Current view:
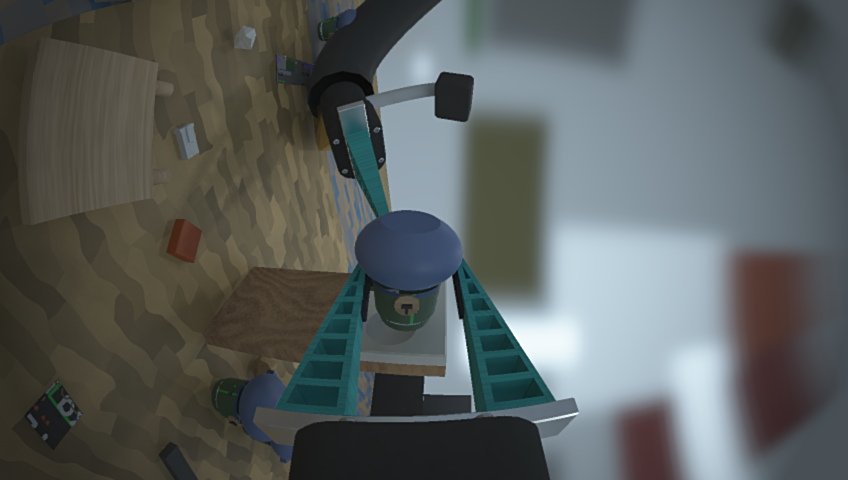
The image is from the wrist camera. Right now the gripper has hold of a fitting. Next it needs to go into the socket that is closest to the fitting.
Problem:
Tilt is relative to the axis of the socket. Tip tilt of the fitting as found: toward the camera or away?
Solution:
As found, the tip is tilted 3° toward the camera.

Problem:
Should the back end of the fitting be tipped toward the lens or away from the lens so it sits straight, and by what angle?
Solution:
Toward the lens, 3°

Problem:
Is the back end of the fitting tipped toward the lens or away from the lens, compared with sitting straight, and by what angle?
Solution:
Away from the lens, 3°

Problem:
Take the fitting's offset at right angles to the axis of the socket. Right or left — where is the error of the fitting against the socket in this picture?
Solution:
Right

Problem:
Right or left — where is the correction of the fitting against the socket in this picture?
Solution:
Left

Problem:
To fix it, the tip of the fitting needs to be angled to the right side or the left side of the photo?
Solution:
It needs to be angled to the right side.

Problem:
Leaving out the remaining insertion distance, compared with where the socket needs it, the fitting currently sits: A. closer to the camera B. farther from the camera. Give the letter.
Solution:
A

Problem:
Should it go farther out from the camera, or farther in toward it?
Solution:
Farther out from the camera, 6 mm.
